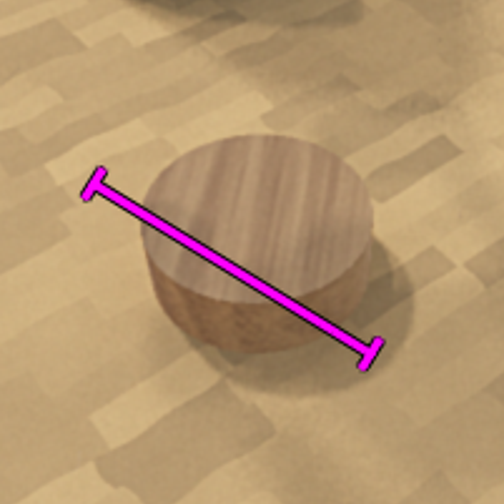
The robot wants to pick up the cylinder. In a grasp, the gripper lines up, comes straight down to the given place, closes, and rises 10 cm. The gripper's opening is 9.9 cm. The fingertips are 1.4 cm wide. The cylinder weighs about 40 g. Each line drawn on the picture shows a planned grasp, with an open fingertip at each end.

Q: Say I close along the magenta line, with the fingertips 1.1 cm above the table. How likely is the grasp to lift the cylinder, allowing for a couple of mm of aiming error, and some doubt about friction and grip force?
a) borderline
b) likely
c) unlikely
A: b
